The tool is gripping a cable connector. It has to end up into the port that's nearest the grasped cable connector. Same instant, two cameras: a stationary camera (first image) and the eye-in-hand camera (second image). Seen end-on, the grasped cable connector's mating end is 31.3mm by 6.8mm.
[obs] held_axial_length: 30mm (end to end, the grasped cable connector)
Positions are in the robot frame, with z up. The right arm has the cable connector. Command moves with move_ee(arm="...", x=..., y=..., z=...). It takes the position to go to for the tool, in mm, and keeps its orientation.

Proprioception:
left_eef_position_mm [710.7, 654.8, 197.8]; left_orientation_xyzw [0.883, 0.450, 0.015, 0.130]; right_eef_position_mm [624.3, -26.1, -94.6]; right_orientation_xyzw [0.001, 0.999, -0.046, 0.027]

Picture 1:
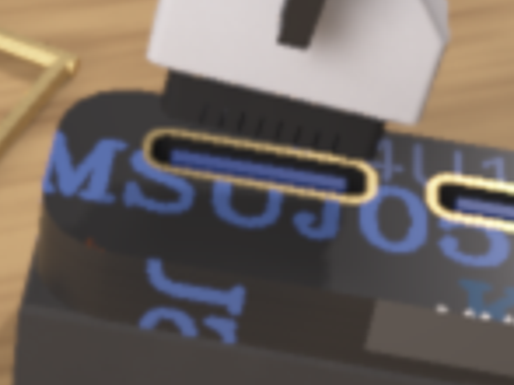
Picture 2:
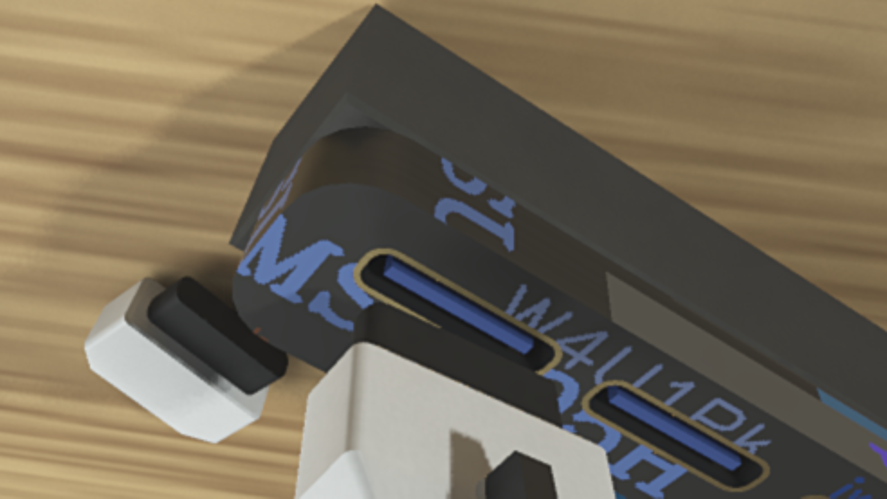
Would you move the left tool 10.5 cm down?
move_ee(arm="left", x=710.7, y=654.8, z=92.8)

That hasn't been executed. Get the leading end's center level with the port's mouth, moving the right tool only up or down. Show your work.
Now at [624.3, -26.1, -94.6]
Move by [0.0, 0.0, -7.1]
x: 624.3 + 0.0 = 624.3
y: -26.1 + 0.0 = -26.1
z: -94.6 - 7.1 = -101.7
Final answer: move_ee(arm="right", x=624.3, y=-26.1, z=-101.7)
